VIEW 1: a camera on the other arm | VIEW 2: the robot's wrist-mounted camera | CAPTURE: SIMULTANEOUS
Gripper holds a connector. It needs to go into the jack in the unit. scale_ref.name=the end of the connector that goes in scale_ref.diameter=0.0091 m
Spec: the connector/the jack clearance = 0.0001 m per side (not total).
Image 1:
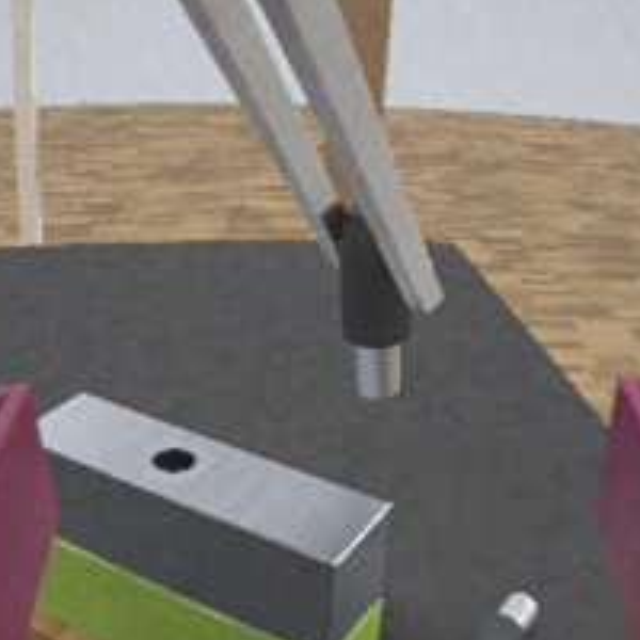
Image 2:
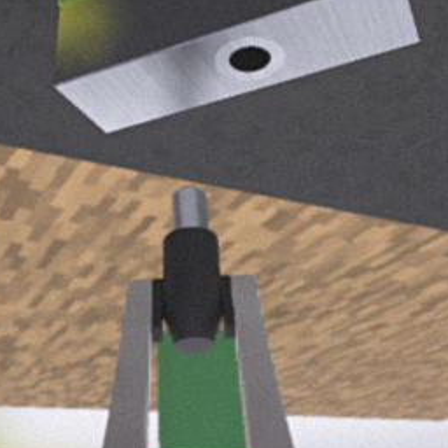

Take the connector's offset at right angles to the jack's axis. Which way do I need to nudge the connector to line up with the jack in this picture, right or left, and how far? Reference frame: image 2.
Right, 16.1 mm

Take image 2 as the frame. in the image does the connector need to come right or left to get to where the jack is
right

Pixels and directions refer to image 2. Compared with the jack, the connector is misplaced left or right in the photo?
Left

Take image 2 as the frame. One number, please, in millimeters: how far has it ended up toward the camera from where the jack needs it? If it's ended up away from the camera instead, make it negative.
-38.7 mm

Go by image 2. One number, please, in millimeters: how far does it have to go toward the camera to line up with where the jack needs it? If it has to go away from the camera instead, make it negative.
+38.7 mm

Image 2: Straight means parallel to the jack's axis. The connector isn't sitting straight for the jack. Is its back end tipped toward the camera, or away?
Toward
